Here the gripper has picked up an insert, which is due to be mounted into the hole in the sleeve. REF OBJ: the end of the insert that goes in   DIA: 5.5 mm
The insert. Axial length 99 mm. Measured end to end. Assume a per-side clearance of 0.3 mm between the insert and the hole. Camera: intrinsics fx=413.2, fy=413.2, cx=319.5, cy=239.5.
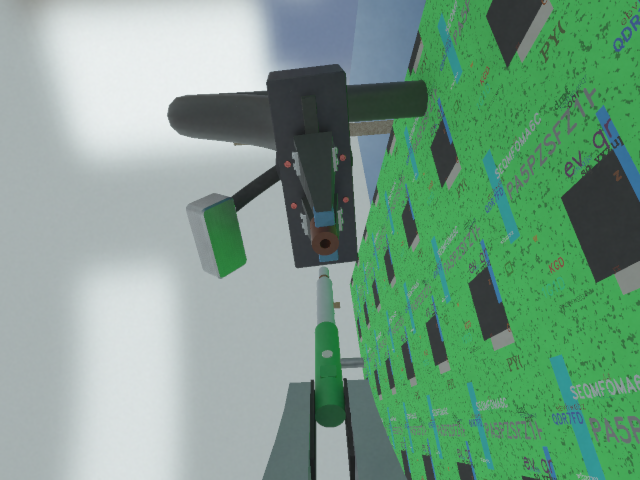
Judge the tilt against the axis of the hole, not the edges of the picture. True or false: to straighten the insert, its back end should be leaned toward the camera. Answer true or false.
false

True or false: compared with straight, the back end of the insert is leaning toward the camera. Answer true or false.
true
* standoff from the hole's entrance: 18 mm

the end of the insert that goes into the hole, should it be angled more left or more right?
left

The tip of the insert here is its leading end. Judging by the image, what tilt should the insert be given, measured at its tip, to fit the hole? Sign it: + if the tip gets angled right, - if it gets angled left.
-2°
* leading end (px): (323, 270)
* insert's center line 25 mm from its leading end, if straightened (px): (327, 299)

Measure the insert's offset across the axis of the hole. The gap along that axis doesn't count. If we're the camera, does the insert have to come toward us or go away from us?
toward us

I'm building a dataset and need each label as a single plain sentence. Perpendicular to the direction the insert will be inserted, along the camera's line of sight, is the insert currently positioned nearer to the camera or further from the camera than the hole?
It is positioned further from the camera.
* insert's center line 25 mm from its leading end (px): (324, 294)
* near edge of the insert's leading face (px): (323, 266)
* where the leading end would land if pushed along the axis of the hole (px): (321, 253)
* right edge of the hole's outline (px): (330, 243)
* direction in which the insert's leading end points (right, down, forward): [-0.01, -0.39, 0.92]
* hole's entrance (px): (325, 243)
